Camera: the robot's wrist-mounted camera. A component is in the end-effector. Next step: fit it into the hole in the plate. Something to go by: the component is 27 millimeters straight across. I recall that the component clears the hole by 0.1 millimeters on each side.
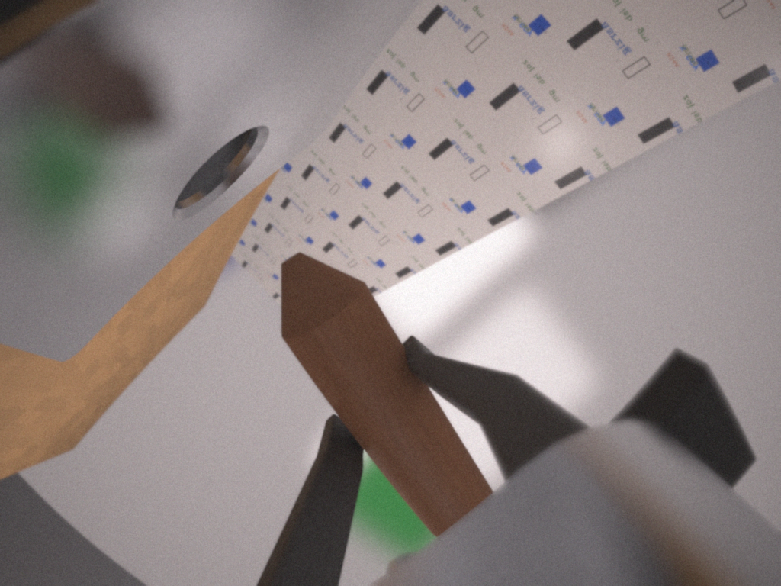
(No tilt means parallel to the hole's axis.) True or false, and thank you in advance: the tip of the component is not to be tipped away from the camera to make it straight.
False
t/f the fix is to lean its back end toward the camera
true
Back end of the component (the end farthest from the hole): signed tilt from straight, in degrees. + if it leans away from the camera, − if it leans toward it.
6.2°
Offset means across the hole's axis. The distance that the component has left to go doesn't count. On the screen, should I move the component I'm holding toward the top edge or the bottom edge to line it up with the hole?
top
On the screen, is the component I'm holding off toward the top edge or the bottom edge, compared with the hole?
bottom
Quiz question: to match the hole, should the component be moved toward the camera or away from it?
Toward it
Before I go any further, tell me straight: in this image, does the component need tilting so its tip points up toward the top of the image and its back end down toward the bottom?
No
